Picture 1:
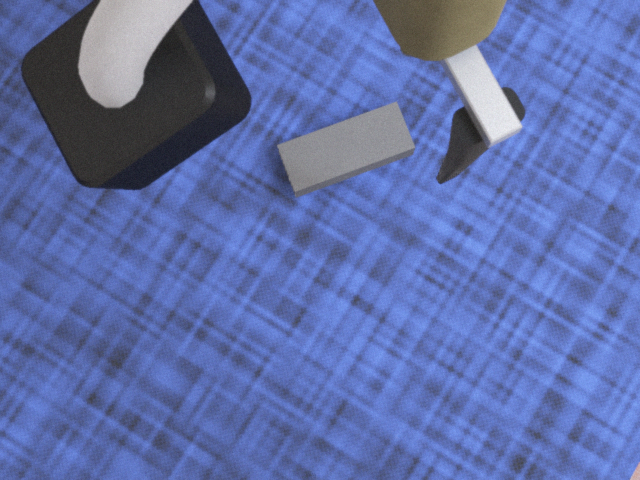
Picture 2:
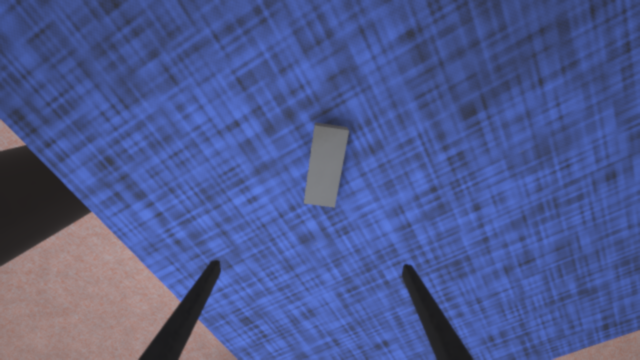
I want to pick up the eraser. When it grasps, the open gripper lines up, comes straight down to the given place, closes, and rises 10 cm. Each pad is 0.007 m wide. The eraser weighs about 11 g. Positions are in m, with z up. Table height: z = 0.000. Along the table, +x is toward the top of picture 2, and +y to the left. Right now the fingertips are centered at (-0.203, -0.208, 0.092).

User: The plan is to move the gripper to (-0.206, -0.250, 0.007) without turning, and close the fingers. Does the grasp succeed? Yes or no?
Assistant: No

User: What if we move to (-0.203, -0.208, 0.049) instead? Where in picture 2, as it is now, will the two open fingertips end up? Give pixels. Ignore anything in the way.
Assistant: (247, 213) and (378, 216)

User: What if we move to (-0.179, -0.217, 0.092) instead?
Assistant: (237, 210) and (436, 215)
